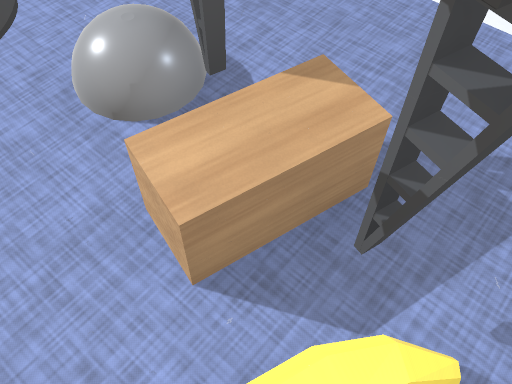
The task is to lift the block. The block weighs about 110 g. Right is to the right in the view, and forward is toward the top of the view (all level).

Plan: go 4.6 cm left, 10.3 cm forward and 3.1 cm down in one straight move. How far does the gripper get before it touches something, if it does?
About 3.6 cm
